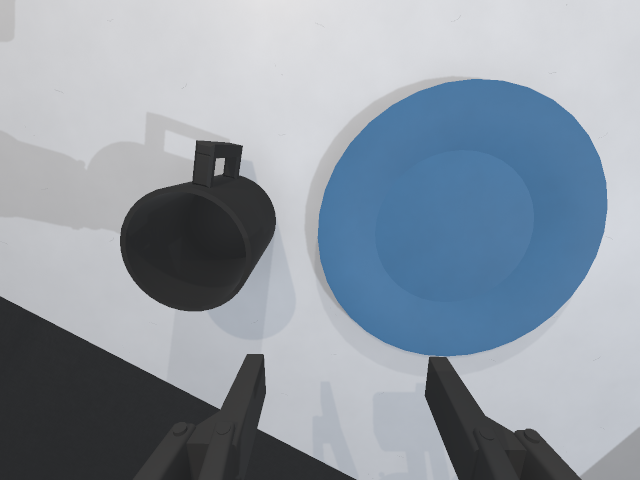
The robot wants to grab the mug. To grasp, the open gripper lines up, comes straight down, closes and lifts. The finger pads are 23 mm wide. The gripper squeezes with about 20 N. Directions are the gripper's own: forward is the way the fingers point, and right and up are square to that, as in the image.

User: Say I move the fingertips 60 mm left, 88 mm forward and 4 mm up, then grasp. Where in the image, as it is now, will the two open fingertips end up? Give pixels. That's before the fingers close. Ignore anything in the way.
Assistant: (207, 288) and (311, 290)

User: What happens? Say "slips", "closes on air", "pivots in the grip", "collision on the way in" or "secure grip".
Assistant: collision on the way in

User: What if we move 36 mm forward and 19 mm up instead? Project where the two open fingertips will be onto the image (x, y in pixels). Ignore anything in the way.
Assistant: (275, 304) and (411, 306)

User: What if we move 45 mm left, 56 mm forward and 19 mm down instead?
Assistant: (215, 340) and (331, 341)

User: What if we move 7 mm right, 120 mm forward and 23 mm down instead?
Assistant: (299, 301) and (389, 302)

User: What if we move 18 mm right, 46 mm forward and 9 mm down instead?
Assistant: (306, 336) and (430, 337)

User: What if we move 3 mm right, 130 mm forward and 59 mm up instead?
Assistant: (294, 208) and (389, 208)

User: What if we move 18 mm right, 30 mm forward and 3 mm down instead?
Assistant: (305, 344) and (441, 346)

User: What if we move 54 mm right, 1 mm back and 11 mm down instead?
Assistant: (373, 396) and (535, 399)

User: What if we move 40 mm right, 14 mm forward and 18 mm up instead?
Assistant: (346, 327) and (501, 329)
